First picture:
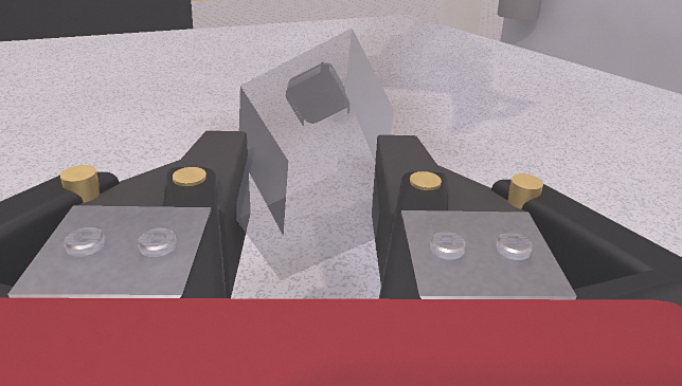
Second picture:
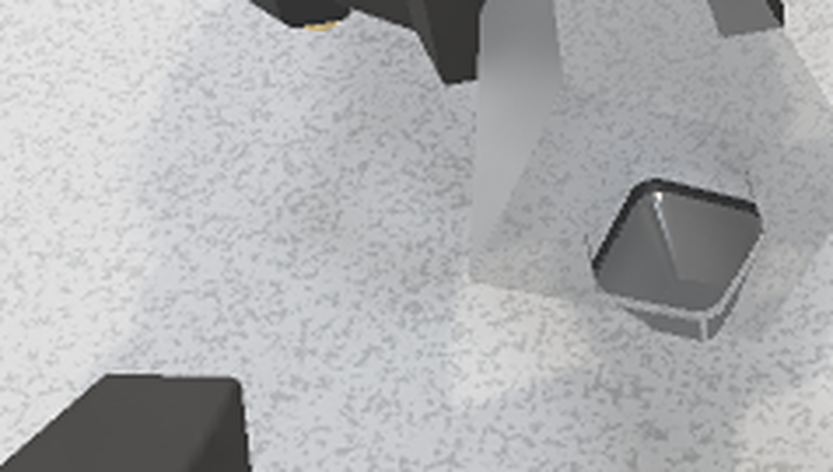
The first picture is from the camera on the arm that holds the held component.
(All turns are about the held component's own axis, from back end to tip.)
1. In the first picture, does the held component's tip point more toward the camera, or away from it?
away

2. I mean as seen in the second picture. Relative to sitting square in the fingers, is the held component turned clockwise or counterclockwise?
clockwise
